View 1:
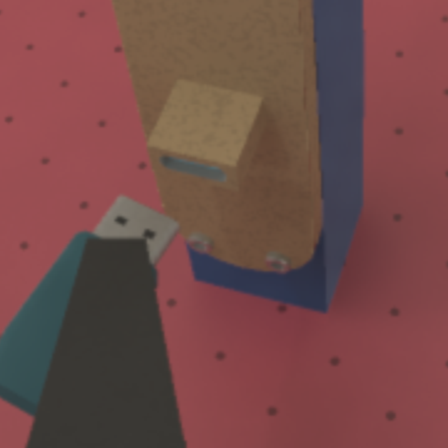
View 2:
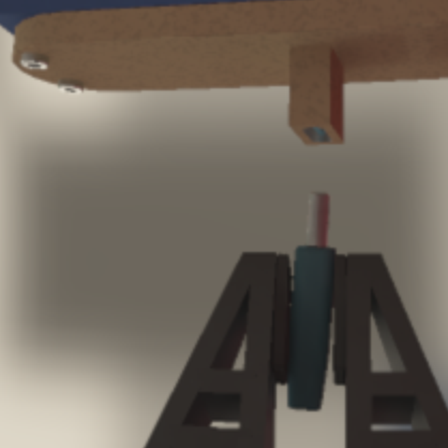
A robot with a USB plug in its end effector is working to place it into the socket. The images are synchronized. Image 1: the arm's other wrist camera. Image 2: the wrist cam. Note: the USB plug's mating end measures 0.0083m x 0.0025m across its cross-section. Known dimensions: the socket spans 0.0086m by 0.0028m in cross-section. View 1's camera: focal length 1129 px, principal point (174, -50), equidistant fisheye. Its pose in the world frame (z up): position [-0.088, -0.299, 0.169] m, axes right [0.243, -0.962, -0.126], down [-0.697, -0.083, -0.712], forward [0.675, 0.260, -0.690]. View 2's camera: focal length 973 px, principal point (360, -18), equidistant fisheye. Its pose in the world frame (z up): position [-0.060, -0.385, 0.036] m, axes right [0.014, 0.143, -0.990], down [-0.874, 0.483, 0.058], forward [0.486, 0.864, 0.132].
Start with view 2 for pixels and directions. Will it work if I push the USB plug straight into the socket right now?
Not yet. Tilt the USB plug's rear end 4 degrees to the right and 8 degrees nearer to the camera, pivoting on its leading end. Turn it 8 degrees anticlockwise, as seen from its rear end. Shift the USB plug 2.6 mm nearer to the camera. Then guide it straight in.
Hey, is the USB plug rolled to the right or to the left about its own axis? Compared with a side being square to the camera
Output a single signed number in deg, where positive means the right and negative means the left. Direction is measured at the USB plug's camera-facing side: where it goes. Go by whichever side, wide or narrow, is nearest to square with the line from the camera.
-3
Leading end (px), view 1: (149, 212)
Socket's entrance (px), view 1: (192, 168)
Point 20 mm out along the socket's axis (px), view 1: (128, 312)
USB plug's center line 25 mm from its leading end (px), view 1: (31, 380)
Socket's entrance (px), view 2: (317, 135)
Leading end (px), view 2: (320, 193)
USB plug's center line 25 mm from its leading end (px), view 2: (307, 383)
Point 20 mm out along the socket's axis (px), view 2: (316, 290)
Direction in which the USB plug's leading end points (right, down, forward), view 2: [0.07, -0.97, 0.24]
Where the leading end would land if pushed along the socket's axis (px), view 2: (321, 139)
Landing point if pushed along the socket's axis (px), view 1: (172, 163)
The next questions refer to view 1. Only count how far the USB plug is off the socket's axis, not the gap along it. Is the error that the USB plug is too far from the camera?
Yes
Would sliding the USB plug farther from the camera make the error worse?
Yes
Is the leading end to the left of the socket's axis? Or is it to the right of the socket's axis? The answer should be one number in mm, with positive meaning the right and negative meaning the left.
-2.5
